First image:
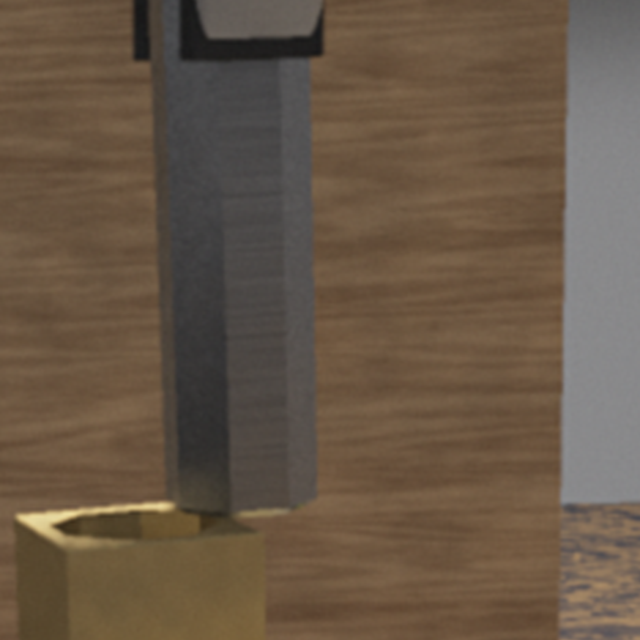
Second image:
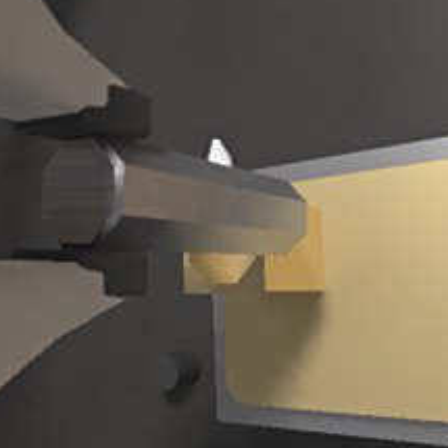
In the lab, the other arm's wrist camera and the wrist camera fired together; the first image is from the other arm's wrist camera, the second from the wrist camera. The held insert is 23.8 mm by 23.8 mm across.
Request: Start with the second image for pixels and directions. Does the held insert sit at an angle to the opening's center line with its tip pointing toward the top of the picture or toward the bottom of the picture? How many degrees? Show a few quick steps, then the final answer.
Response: Tip at [274, 218]
50 mm back along its center line: [182, 205]
If it were straight, that would be at [184, 200]
The difference has a component of 5.9 px toward the bottom of the picture
At about 3.93 px/mm, that's 5.9 / 3.93 = 1.5 mm
Its rear end leans asin(1.5 / 50) = 2° that way, so its tip points toward the top of the picture
=> up, 2°
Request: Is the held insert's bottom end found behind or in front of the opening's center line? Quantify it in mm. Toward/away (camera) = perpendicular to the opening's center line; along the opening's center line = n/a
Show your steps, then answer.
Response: The second image: tip at [274, 218], opening at [220, 245]
The first image: tip at [241, 503], opening at [134, 523]
Let g be the gap along the axis, d the offset away from the second image's camera, and s the offset downward in the second image
s ≈ -11.4 mm
In the second image it looks -16.4 mm out along the axis: 0.53 g + 0.84 d + 0.04 s = -16.4
In the first image it looks 2.9 mm out along the axis: 0.98 g - 0.02 d - 0.18 s = 2.9
Solving: g = 0.5 mm, d = -19.3 mm
=> in front, 19.3 mm
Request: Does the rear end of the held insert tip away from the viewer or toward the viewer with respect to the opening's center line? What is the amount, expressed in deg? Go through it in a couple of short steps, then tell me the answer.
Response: If it were straight, the held insert would be seen about 28° from end-on
It's seen about 28° from end-on
Its rear end leans 28 - 28 = 0°
=> 0°
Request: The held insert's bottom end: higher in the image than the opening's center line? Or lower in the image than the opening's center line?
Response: higher
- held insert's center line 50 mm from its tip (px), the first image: [233, 206]
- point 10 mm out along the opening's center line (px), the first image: [132, 463]
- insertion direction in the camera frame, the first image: [0.05, 0.98, 0.20]
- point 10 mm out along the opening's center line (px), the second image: [204, 243]
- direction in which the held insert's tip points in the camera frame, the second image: [0.59, 0.04, 0.81]
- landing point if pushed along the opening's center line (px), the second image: [275, 218]
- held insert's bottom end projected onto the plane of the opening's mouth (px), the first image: [241, 506]
